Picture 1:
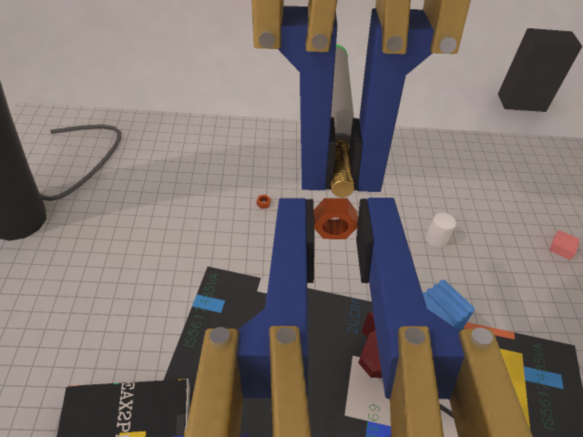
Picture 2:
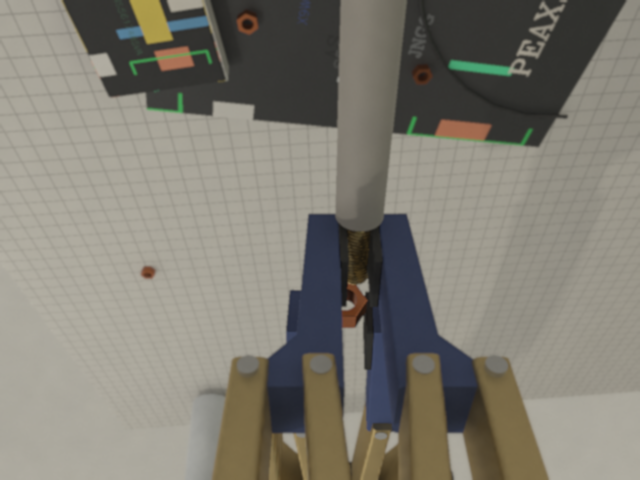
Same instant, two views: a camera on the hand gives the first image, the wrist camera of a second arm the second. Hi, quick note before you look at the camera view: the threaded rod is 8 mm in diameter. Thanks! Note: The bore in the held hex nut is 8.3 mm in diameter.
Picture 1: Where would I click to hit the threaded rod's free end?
(342, 189)
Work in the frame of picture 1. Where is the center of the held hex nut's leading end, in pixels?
(334, 210)
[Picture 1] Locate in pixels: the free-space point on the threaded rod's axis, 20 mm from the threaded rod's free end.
(345, 230)
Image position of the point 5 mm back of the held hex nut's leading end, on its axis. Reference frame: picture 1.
(335, 222)
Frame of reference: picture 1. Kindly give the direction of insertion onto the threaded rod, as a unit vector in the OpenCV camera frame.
[0.03, -0.68, 0.73]
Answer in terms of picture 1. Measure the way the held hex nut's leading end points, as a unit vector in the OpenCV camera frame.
[0.03, -0.74, 0.67]
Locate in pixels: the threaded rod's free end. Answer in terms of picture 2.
(355, 275)
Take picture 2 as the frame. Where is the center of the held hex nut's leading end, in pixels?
(343, 299)
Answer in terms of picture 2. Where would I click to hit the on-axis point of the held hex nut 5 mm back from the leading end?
(343, 307)
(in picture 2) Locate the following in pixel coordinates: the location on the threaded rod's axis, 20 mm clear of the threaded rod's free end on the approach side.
(352, 316)
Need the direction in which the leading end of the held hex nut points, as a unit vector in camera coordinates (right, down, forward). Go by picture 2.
[-0.01, -0.65, -0.76]
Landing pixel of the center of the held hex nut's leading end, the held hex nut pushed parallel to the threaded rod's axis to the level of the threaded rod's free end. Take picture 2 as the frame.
(345, 275)
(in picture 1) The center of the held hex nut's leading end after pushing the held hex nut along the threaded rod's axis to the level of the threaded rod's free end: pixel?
(333, 189)
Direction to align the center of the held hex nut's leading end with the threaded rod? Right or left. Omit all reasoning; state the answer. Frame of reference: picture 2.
Right
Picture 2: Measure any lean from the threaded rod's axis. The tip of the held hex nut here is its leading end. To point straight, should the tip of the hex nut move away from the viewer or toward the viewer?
away
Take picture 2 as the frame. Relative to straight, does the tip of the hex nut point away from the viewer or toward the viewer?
toward
